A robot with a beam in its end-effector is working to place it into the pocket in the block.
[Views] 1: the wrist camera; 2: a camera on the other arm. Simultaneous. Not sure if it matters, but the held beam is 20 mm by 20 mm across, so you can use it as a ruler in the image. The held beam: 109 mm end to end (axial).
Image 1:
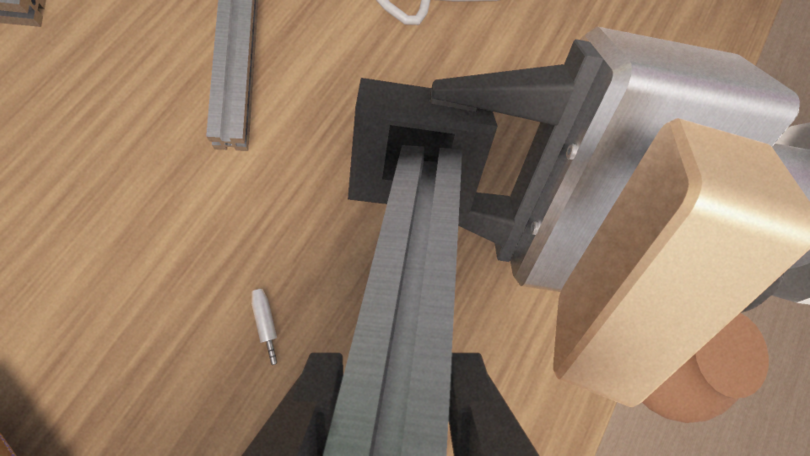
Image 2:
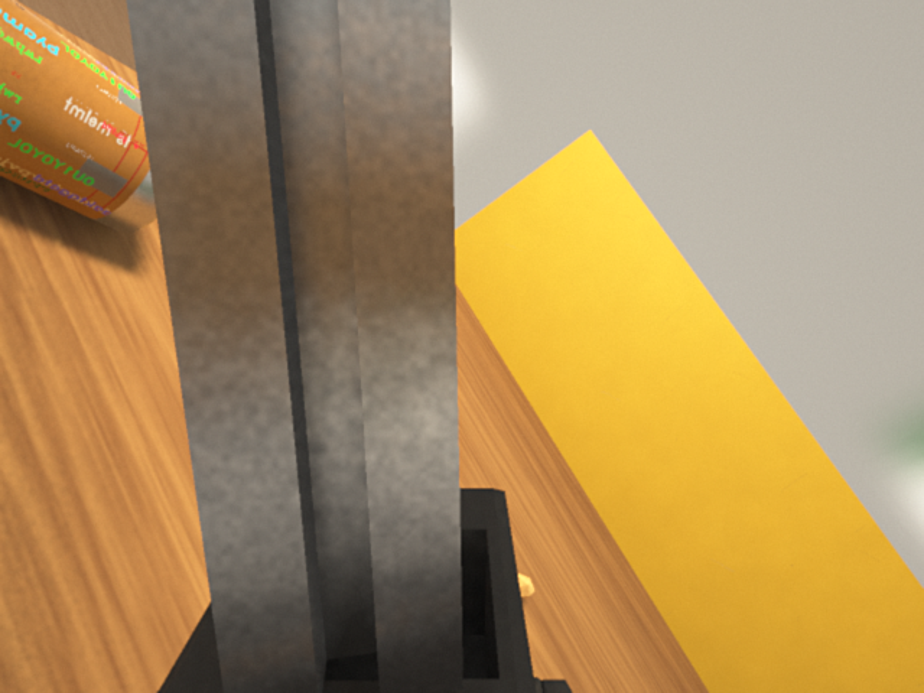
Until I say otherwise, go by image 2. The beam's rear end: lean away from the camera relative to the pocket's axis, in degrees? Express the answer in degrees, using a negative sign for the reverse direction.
7

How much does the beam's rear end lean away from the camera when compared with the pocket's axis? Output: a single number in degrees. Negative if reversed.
7

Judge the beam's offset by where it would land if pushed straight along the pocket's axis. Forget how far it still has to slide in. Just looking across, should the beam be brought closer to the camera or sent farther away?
farther away

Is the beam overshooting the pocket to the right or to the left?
left

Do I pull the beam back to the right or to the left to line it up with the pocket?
right

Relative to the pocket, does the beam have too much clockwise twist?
No.

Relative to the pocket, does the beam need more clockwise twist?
Yes.

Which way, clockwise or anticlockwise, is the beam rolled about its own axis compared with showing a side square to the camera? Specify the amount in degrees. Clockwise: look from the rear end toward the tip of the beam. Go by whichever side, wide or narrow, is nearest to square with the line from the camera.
6° clockwise
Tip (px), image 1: (430, 172)
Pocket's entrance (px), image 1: (417, 157)
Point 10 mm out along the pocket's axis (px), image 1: (417, 174)
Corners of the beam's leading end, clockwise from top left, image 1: (402, 145), (462, 149), (457, 197), (402, 193)
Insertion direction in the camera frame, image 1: [0.00, -0.66, 0.75]
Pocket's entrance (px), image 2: (401, 591)
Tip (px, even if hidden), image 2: (356, 622)
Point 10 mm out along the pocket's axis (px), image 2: (398, 522)
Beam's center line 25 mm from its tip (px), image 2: (340, 399)
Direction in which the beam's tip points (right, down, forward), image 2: [0.02, 0.98, 0.21]
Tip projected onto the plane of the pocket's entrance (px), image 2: (357, 632)
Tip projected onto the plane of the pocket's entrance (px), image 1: (430, 169)
